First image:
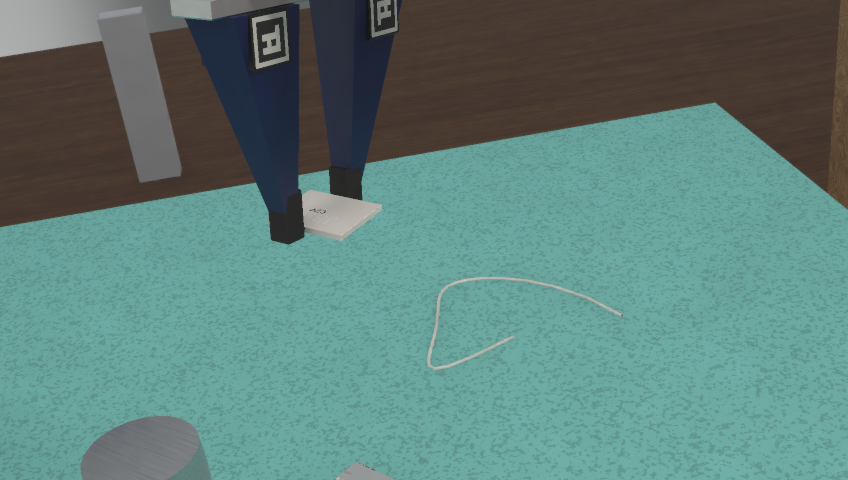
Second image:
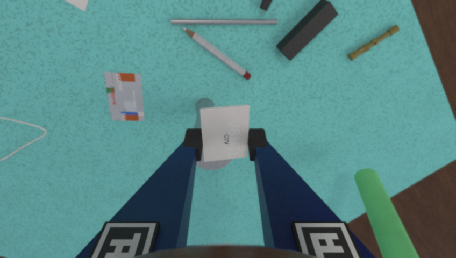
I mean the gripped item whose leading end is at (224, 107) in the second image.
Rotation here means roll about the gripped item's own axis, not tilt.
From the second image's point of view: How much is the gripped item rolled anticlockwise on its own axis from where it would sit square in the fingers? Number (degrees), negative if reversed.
8.6
